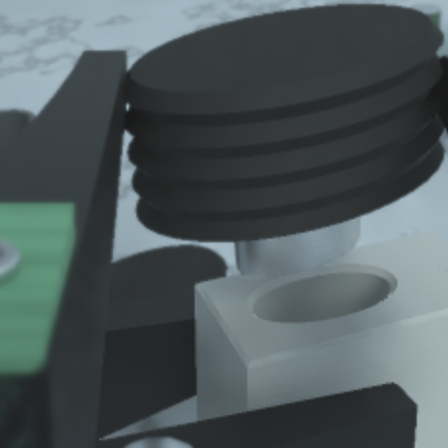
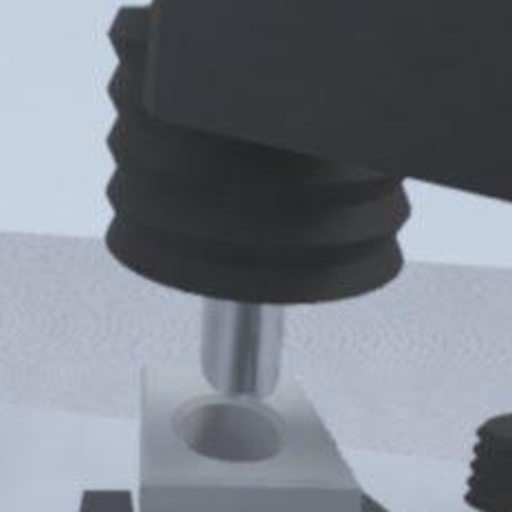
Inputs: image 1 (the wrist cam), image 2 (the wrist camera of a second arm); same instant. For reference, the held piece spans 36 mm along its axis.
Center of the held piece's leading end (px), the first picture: [300, 255]
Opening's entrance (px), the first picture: [323, 291]
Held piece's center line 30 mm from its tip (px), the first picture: [287, 80]
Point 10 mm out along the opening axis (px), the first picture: [325, 237]
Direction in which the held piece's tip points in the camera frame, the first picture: [0.10, 0.94, 0.34]
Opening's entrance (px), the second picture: [229, 424]
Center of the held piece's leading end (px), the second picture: [238, 368]
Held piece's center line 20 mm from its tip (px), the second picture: [252, 181]
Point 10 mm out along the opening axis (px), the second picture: [234, 341]
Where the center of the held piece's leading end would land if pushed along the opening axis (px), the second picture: [234, 436]
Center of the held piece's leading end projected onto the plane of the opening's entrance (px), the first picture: [298, 298]

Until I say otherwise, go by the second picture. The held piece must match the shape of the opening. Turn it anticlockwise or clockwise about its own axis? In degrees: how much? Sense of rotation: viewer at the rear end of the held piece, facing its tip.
0°

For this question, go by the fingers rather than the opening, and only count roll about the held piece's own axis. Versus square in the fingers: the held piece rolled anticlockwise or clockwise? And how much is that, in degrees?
Anticlockwise, 19°

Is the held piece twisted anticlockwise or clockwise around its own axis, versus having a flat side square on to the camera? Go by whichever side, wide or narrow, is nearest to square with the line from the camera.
Anticlockwise

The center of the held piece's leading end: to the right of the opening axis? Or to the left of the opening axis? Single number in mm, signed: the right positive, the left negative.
1

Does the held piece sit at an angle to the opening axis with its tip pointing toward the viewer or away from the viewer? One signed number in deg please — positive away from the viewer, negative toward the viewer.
5

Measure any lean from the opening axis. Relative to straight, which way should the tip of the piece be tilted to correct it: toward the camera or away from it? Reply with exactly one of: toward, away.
toward

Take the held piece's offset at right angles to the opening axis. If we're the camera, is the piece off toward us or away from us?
toward us

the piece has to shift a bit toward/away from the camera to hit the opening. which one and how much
away, 4 mm

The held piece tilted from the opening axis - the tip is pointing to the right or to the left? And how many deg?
Left, 1°

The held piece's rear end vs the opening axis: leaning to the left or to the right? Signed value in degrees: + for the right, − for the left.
1
